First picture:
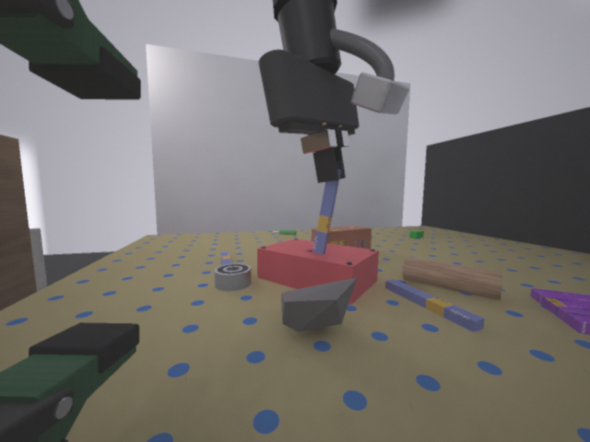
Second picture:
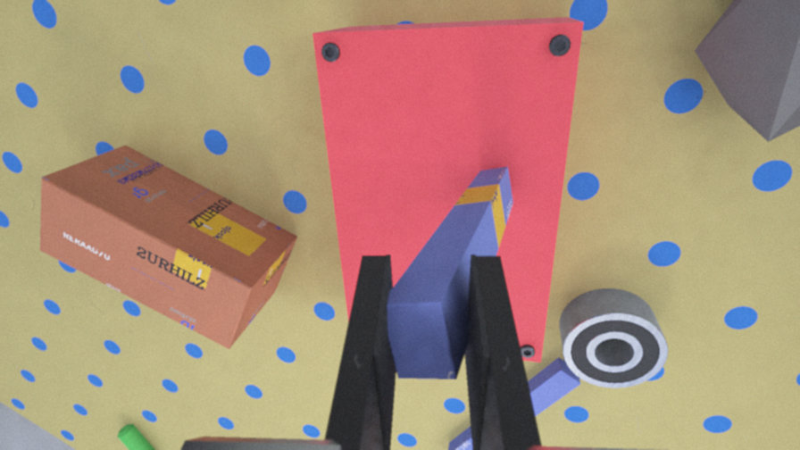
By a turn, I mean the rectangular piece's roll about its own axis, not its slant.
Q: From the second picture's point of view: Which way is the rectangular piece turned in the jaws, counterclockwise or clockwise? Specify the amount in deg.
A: Counterclockwise, 11.2 deg
